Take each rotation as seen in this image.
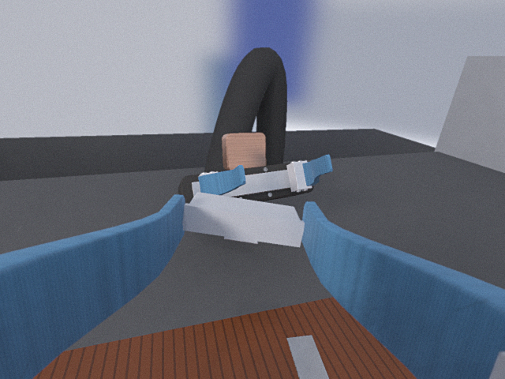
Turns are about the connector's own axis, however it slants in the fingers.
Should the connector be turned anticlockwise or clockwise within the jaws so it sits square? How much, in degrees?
anticlockwise, 6°
